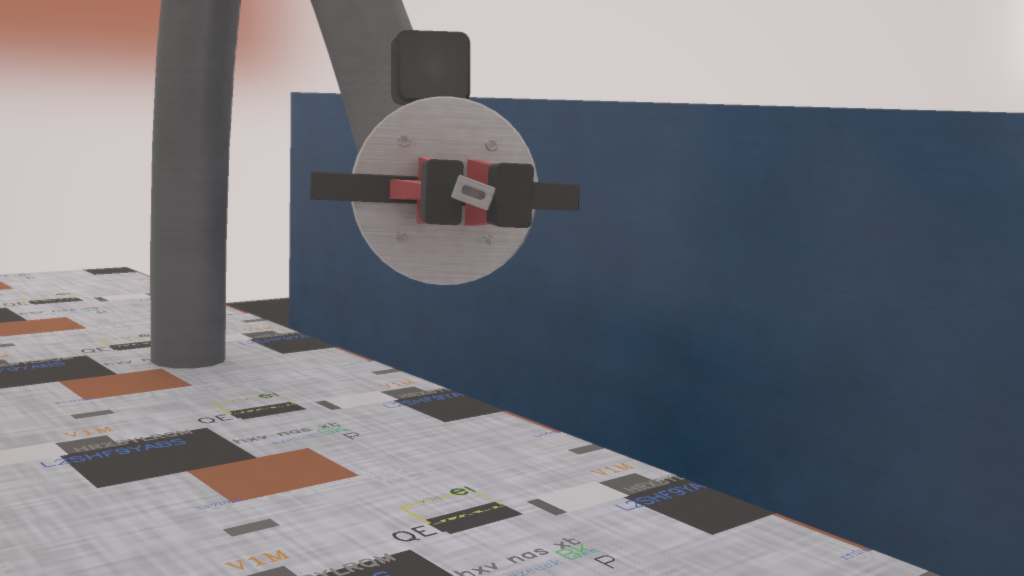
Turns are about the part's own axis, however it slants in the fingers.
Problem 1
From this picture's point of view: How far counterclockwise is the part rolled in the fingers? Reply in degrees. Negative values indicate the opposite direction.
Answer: -18

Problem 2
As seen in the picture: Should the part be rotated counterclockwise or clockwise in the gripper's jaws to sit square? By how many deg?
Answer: Counterclockwise, 18 degrees

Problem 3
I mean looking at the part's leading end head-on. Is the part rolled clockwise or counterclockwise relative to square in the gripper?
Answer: Clockwise

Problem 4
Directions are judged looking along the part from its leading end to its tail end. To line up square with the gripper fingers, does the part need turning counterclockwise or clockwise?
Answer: Counterclockwise
